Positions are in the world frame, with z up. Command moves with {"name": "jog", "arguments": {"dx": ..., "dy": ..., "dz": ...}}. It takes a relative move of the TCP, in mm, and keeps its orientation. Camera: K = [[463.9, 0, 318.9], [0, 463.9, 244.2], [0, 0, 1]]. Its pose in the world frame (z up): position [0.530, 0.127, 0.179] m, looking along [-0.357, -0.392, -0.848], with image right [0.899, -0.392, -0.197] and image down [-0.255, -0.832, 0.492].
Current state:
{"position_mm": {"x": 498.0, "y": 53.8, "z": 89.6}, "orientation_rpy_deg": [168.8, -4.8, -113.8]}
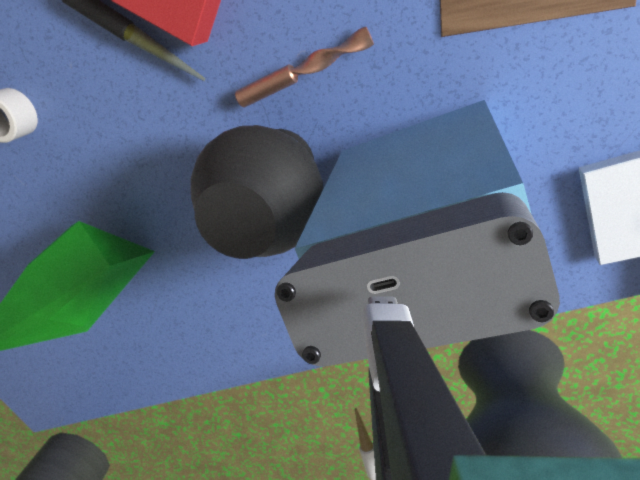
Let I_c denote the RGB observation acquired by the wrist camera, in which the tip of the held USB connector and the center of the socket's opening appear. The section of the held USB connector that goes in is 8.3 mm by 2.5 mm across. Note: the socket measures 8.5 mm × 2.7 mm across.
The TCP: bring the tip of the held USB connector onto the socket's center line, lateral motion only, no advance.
{"name": "jog", "arguments": {"dx": -0.4, "dy": 1.3, "dz": -0.3}}
